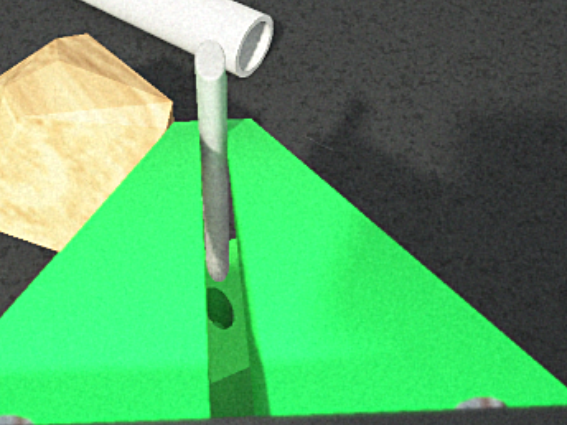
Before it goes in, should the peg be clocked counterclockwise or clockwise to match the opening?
counterclockwise
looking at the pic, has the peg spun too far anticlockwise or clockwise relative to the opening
clockwise
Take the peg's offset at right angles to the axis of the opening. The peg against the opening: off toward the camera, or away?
toward the camera
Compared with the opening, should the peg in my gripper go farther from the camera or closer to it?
It should go farther from the camera.
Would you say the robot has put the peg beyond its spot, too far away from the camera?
No
